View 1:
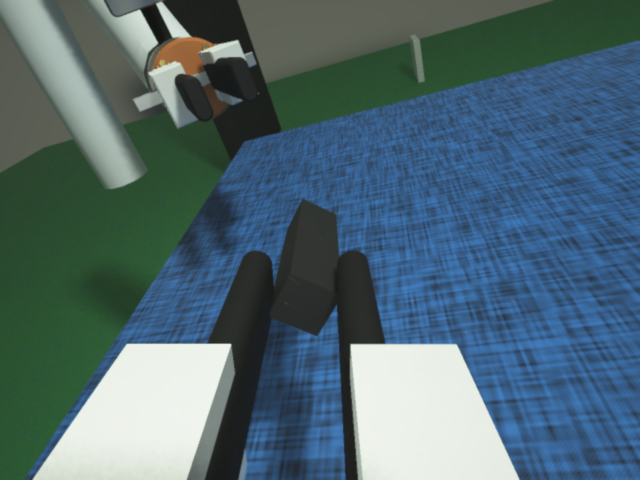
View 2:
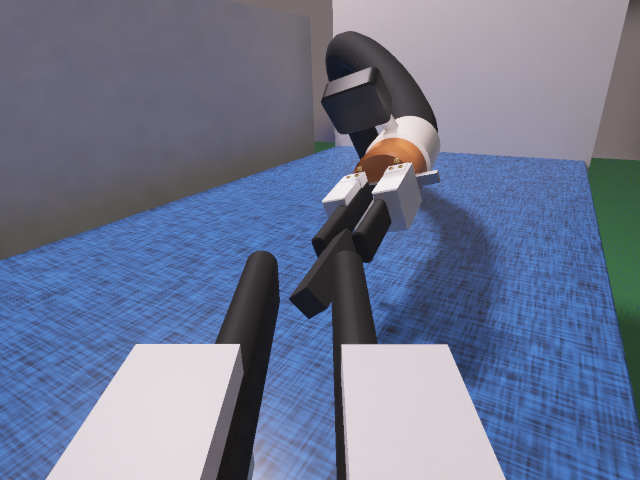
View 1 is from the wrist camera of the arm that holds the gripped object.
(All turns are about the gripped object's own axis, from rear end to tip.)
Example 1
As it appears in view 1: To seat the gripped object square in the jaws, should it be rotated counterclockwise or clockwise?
Counterclockwise
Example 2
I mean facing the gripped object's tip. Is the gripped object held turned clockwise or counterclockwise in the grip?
Counterclockwise
